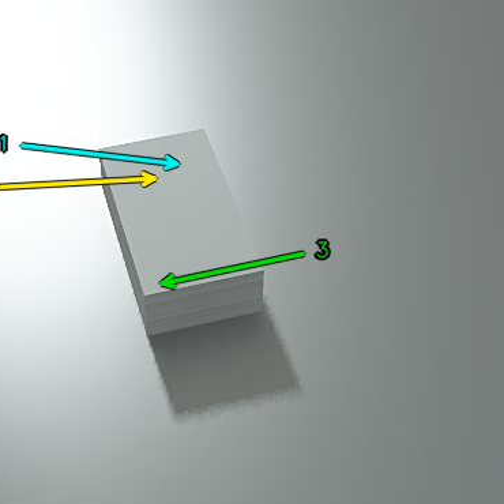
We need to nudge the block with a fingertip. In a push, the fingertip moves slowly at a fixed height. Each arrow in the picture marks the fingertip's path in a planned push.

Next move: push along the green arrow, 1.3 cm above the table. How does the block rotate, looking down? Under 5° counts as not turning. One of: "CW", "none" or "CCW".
CW
